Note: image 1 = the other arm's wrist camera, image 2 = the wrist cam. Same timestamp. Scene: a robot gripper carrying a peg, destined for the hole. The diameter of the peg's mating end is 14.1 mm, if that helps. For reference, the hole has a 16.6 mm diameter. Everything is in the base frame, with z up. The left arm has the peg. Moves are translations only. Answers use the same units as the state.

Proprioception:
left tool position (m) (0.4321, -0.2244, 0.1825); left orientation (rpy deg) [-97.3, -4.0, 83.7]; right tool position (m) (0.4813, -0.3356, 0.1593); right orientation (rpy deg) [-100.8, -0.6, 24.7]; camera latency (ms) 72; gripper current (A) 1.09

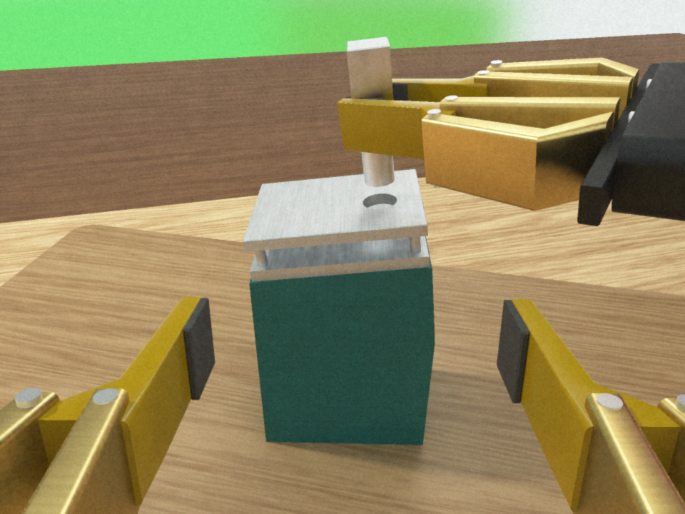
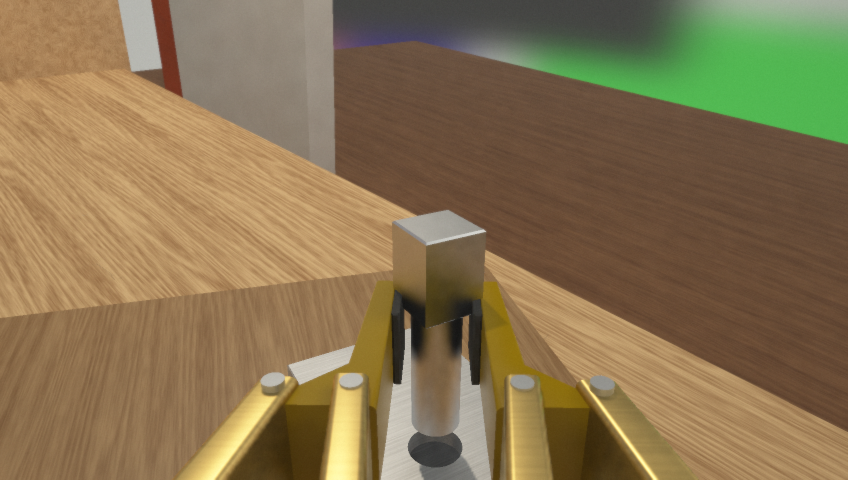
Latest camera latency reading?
72 ms

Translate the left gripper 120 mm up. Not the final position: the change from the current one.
(0.0000, 0.0000, 0.1200)
